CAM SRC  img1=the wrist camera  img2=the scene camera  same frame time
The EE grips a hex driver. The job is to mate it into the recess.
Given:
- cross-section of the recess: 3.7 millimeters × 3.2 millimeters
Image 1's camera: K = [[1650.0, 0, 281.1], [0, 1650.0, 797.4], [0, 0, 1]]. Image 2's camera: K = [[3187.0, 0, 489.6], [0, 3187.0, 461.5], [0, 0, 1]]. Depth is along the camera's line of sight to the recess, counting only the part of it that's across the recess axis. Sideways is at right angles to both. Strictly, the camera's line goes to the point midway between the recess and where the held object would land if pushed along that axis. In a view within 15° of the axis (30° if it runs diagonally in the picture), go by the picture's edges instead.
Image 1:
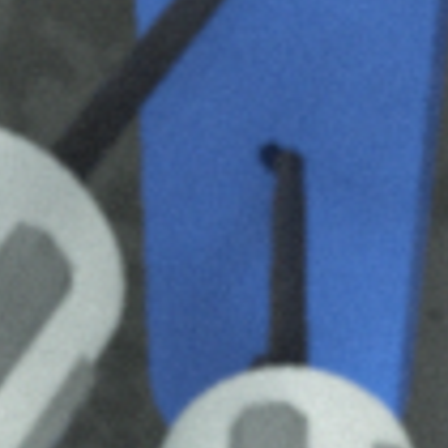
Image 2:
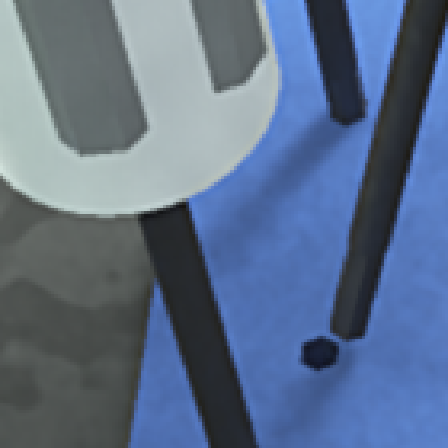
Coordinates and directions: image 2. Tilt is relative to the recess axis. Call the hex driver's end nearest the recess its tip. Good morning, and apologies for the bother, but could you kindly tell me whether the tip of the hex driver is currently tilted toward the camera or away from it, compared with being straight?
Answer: Toward

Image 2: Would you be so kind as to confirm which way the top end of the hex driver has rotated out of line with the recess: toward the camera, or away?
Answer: Away

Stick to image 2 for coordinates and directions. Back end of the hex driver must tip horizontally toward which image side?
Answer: Left

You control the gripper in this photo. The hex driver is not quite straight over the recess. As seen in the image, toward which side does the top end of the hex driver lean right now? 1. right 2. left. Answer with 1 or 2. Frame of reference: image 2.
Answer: 1

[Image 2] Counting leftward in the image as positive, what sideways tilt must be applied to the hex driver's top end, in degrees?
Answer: 19°

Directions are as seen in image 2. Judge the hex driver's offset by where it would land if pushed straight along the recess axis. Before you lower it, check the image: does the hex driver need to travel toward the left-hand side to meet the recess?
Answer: Yes

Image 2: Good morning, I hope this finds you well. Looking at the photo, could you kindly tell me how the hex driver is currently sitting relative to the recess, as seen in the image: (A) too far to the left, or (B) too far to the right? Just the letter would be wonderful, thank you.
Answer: B
